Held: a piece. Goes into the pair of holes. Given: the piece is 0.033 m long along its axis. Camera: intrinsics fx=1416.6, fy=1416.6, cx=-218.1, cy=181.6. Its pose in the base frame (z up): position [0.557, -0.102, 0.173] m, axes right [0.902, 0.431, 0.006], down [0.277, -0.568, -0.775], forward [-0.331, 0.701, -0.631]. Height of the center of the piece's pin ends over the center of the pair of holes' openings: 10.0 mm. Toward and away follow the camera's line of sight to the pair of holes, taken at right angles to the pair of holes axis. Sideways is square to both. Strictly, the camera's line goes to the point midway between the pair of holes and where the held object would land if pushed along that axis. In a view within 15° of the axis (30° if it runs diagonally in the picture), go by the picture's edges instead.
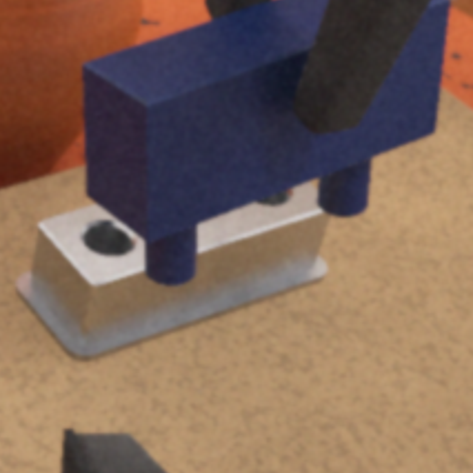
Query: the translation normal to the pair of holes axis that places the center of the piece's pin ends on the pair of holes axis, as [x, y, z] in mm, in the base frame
[-11.3, 14.1, 0.0]
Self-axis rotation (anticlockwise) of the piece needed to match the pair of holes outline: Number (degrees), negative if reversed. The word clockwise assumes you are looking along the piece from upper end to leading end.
0
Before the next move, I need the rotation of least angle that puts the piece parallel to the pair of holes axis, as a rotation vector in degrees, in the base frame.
[4, 11, 0]
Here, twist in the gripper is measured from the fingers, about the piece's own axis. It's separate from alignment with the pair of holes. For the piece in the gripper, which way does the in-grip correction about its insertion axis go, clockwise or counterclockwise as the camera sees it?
clockwise
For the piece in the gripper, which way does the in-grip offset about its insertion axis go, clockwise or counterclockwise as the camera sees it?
counterclockwise
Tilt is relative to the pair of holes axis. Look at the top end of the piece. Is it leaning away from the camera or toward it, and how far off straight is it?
Away from the camera, 4 degrees
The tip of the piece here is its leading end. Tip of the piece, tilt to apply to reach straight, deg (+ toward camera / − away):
-4°
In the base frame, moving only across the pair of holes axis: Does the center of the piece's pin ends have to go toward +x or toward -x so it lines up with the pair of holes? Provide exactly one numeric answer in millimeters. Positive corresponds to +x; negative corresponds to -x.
-11.3
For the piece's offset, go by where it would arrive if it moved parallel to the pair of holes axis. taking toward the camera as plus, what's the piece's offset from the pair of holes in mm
+14.7 mm
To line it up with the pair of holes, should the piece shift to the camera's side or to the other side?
the other side
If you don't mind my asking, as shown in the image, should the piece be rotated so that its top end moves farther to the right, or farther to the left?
Its top end should move 11° farther to the right.
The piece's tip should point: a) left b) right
a
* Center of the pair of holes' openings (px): (188,212)
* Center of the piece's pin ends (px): (258,239)
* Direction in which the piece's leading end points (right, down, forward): [0.14, 0.85, 0.51]
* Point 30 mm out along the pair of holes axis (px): (227,51)
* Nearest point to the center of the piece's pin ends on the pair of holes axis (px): (200,162)
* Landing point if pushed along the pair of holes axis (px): (243,291)
